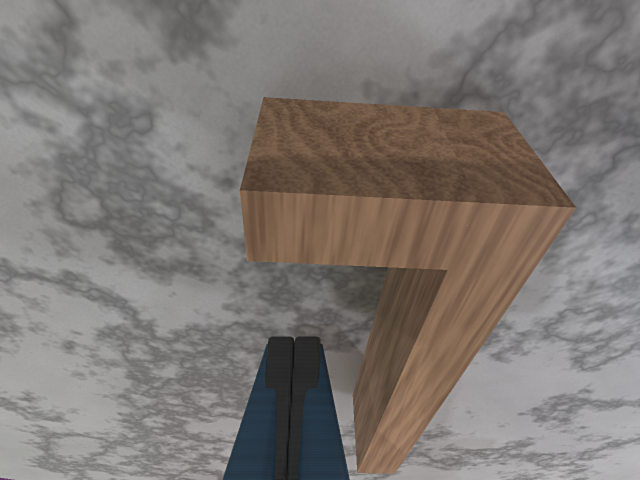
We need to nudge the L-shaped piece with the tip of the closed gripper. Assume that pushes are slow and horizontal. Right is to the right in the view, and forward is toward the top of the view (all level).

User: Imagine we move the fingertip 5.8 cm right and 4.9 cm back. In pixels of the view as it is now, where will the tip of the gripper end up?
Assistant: (446, 412)

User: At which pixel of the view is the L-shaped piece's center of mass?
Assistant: (399, 325)

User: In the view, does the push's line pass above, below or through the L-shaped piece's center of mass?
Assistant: Below it

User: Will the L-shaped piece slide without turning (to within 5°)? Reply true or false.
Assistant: false
